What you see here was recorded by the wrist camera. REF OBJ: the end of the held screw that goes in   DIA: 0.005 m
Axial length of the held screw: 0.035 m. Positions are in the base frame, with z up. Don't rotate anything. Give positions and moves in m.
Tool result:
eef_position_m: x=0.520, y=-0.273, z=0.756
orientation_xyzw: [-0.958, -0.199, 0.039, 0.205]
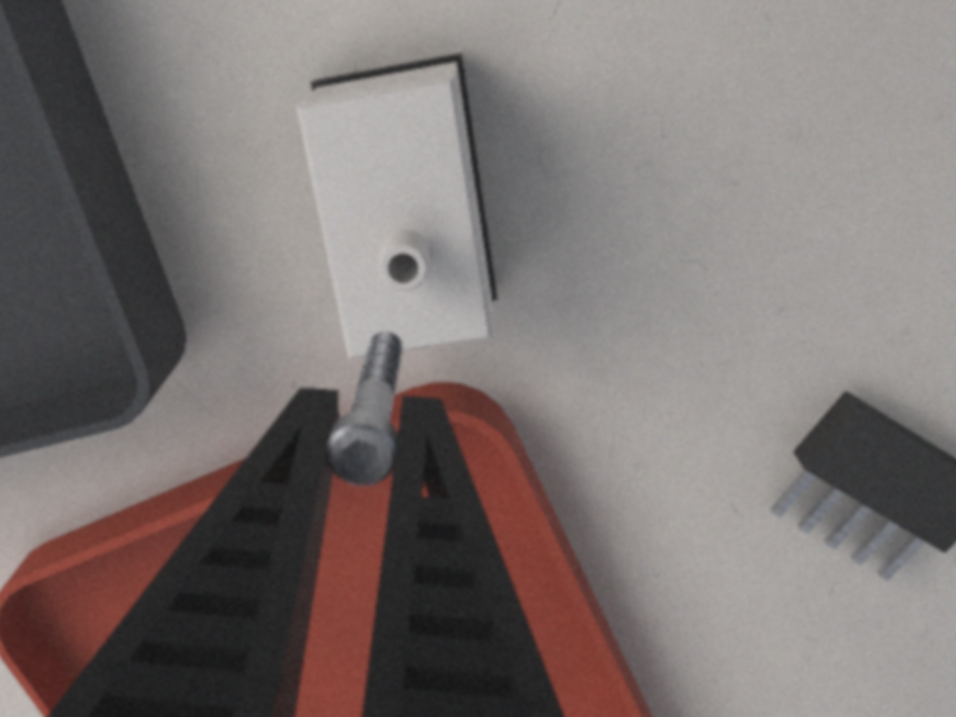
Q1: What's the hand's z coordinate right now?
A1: 0.756
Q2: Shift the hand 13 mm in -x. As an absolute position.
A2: x=0.507, y=-0.273, z=0.756
